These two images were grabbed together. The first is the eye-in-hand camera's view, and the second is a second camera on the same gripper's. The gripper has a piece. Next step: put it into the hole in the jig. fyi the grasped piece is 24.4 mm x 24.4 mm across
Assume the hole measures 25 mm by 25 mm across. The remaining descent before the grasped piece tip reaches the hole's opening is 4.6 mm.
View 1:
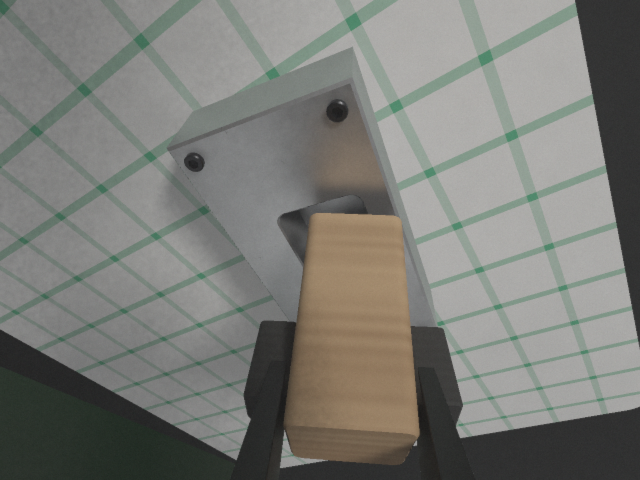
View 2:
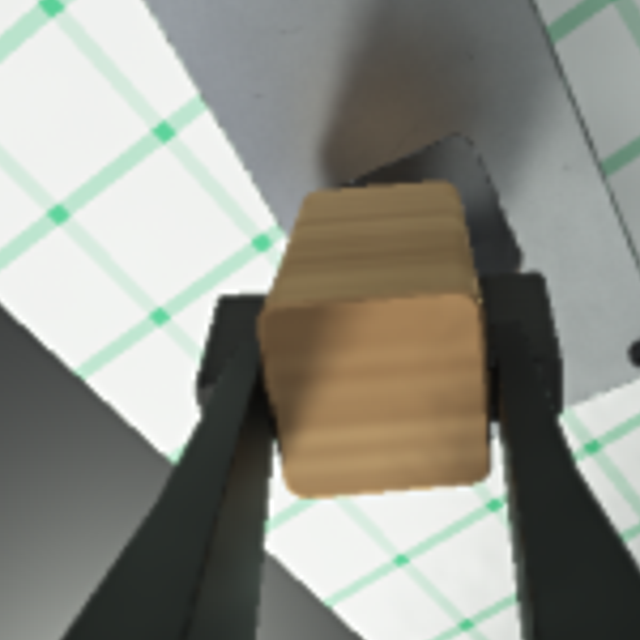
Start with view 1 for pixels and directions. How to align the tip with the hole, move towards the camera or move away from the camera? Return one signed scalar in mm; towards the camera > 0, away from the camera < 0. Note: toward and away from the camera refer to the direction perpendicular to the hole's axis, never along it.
-2
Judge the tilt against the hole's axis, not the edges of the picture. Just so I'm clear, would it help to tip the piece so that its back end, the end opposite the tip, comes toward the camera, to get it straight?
Yes
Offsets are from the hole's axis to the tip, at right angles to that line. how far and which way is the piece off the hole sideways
7 mm right
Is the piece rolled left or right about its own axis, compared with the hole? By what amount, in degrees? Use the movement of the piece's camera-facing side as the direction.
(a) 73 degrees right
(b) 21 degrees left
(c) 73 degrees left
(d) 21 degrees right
d
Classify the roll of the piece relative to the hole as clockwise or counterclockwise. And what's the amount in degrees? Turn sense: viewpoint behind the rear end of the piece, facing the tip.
Clockwise, 21 degrees
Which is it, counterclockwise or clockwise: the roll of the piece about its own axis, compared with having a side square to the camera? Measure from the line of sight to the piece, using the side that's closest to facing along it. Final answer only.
Clockwise
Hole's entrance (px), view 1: [331, 238]
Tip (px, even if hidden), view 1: [353, 243]
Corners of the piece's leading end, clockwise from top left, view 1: [311, 212], [400, 215], [390, 270], [314, 266]
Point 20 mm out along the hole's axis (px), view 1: [327, 288]
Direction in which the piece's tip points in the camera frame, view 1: [0.07, -0.76, 0.65]
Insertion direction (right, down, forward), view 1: [0.07, -0.67, 0.74]
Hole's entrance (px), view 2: [426, 234]
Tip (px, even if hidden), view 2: [387, 262]
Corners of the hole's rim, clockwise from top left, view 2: [319, 199], [464, 131], [528, 267], [392, 327]
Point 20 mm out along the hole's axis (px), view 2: [429, 288]
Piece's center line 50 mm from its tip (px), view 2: [380, 389]
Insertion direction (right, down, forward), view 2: [-0.06, -0.54, 0.84]
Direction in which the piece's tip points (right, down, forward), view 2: [-0.07, -0.43, 0.90]
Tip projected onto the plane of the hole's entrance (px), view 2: [387, 250]
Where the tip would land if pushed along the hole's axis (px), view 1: [353, 232]
